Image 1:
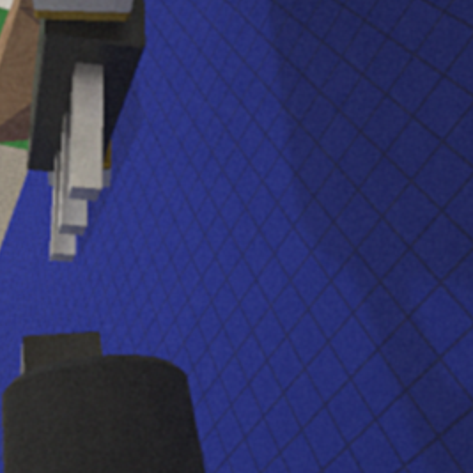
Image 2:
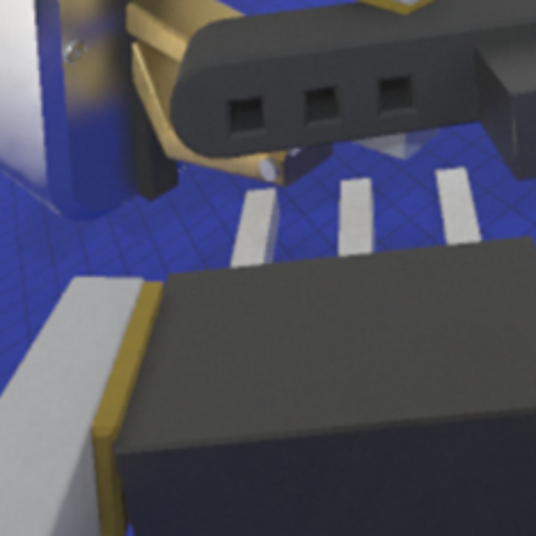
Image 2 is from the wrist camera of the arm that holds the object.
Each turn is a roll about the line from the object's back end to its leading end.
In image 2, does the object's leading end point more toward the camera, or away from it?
Away

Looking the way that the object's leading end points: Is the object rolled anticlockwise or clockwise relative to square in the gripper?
Anticlockwise

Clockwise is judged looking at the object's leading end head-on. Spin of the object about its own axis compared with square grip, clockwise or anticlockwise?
Clockwise
